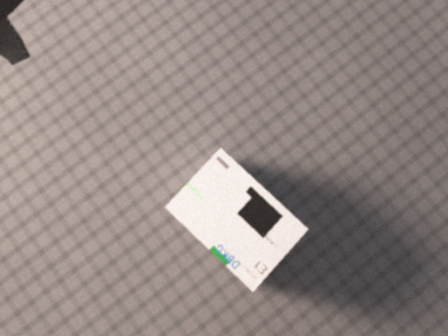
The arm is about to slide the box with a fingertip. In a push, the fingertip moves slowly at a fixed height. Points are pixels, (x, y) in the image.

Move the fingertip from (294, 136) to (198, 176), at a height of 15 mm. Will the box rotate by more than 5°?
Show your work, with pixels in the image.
In the image, it goes mostly left.
The center of mass is at (236, 218).
The push's line passes above the center of mass.
Pushing left, above the center of mass, turns it counterclockwise.
Answer: Yes
